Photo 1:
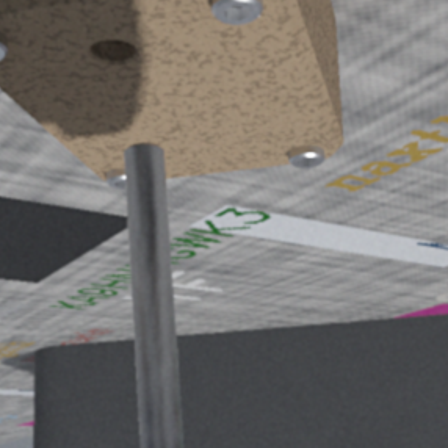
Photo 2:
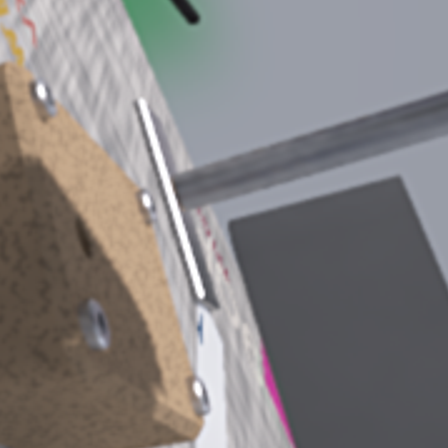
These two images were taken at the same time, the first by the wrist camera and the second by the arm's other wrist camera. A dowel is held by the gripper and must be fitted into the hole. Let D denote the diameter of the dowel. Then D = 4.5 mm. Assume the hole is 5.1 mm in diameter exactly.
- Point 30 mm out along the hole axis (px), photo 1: (115, 311)
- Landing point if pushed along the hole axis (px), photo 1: (142, 56)
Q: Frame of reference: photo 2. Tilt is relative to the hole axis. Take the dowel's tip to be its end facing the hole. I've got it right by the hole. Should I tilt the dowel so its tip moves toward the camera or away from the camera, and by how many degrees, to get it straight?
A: Tip away from the camera, 2.9°
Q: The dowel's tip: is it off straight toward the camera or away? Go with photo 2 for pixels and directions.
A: Toward, by 2.9°.
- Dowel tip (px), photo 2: (175, 194)
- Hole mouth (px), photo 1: (113, 52)
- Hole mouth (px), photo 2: (84, 237)
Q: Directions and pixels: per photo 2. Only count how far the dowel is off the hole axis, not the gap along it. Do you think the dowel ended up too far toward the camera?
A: No
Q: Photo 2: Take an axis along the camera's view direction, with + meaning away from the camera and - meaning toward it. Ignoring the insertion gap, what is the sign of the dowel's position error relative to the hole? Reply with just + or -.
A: +
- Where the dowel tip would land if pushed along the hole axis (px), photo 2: (84, 220)
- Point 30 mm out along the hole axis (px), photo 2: (350, 164)
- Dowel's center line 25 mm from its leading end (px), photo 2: (403, 126)
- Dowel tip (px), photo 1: (143, 148)
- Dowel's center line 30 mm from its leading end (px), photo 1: (160, 418)
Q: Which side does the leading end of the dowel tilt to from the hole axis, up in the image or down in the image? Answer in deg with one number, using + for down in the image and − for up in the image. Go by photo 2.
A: 0.9
